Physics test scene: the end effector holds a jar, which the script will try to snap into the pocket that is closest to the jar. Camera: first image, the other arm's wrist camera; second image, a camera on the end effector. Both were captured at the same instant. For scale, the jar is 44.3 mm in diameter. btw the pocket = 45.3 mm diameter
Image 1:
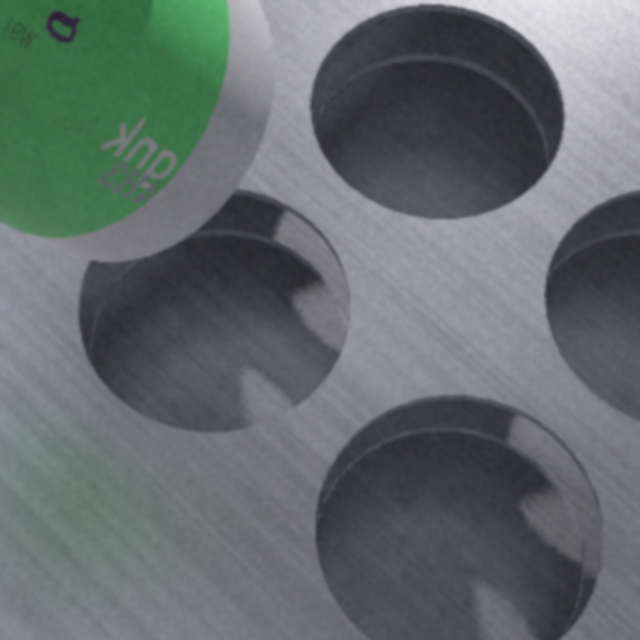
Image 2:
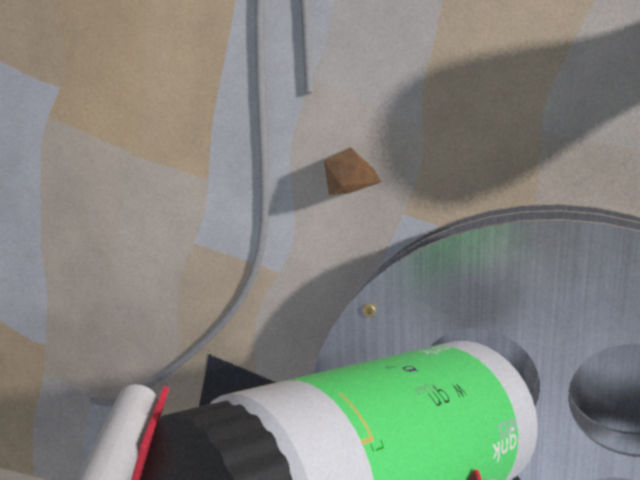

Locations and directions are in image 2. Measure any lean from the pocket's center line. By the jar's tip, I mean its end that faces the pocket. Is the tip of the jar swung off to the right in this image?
Yes.
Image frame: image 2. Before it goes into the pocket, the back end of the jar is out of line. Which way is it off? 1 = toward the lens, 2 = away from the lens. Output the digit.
1
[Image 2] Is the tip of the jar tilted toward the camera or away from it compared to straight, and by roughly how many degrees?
Away from the camera, 10°
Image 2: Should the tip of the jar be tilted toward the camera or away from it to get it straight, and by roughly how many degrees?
Toward the camera, 10°
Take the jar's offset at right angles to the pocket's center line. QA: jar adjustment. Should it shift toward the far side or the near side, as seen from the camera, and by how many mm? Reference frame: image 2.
Far side, 12.6 mm
